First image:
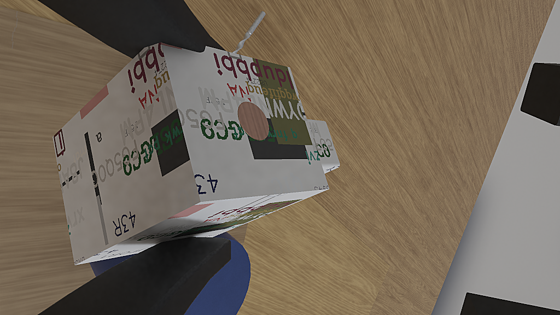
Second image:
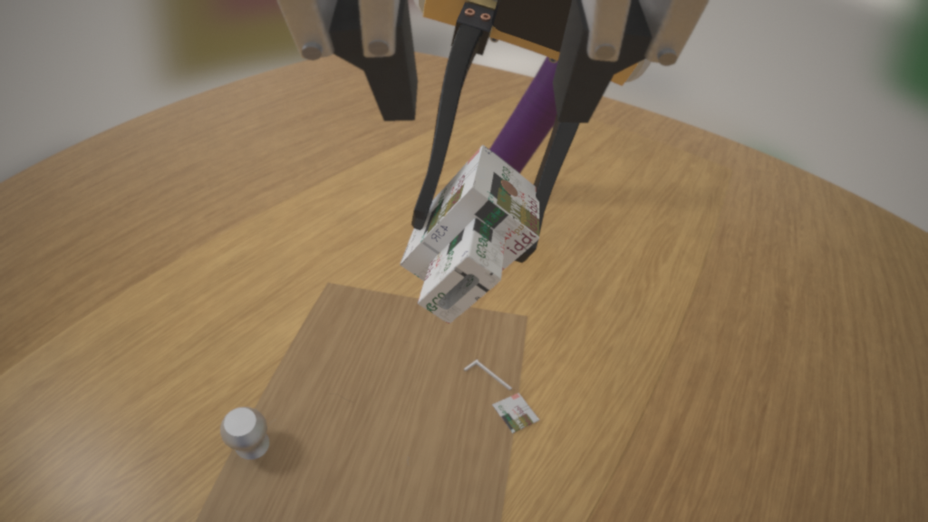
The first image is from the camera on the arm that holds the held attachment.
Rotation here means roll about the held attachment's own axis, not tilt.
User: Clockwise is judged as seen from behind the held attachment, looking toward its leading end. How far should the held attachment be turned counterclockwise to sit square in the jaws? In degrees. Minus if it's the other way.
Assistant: -21
